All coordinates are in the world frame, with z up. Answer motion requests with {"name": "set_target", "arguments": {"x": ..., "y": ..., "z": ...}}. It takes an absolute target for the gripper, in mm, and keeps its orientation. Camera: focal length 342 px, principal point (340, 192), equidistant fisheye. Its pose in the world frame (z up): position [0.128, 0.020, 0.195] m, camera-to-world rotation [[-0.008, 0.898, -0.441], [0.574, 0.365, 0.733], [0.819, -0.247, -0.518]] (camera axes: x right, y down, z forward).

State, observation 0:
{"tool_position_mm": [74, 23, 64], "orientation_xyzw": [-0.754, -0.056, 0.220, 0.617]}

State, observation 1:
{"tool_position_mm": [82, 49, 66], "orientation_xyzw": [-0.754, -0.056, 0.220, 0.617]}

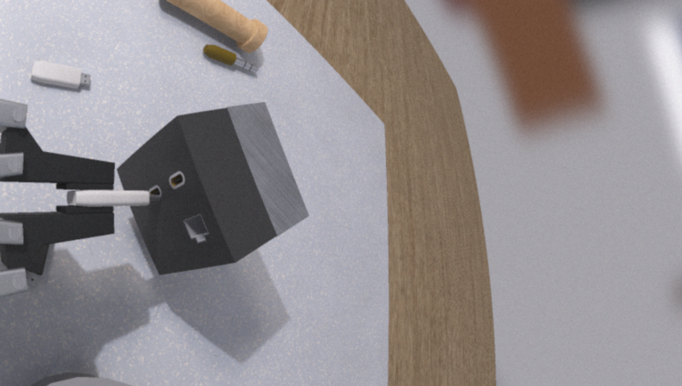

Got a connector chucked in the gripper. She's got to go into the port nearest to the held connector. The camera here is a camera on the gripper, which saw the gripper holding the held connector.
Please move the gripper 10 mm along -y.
{"name": "set_target", "arguments": {"x": 82, "y": 39, "z": 66}}
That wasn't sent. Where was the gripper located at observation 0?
[74, 23, 64]
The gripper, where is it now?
[82, 49, 66]
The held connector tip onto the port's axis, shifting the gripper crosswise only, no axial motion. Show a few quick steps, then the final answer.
Now at [82, 49, 66]
Move by [-1, -1, 0]
x: 82 - 1 = 81
y: 49 - 1 = 48
z: 66 + 0 = 66
Answer: {"name": "set_target", "arguments": {"x": 81, "y": 48, "z": 66}}
